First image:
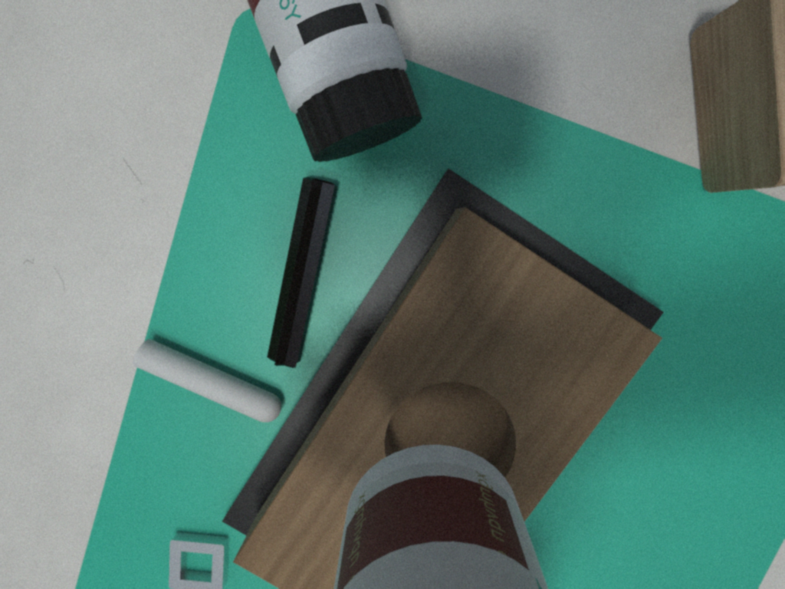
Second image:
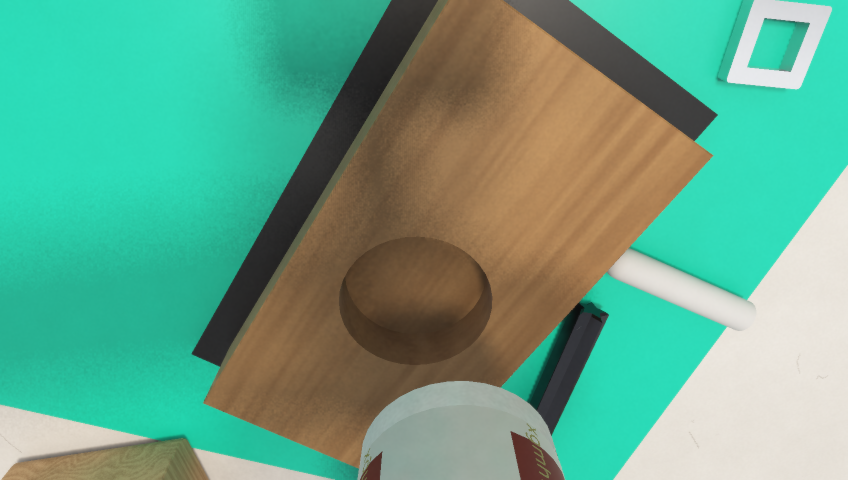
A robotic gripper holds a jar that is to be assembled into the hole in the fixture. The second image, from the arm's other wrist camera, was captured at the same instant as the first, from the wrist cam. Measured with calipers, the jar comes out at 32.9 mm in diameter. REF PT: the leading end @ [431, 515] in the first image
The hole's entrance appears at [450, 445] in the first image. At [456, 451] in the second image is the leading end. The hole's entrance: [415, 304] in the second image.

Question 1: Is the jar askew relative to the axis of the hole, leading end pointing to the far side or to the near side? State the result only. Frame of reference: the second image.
far side
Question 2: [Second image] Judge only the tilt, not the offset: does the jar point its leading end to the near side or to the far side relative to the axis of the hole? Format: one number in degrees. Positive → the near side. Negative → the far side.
-4
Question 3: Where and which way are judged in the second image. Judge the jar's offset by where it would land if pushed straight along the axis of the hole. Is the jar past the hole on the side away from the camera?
Yes
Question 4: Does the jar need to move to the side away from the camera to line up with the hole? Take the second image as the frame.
No
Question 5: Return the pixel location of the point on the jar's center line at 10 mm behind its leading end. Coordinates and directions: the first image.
[435, 553]
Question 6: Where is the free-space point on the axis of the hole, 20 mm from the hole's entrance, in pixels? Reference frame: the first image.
[457, 484]
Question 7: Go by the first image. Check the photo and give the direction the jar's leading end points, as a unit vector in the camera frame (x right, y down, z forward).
[0.00, -0.23, 0.97]
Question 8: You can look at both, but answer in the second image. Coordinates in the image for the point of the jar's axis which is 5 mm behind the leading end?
[458, 473]
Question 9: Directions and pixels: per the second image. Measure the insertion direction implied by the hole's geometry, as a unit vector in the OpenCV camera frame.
[-0.02, -0.46, 0.89]
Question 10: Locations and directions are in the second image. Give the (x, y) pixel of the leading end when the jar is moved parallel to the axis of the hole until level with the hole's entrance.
[445, 319]
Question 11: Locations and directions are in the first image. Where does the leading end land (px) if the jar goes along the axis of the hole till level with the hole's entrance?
[424, 430]
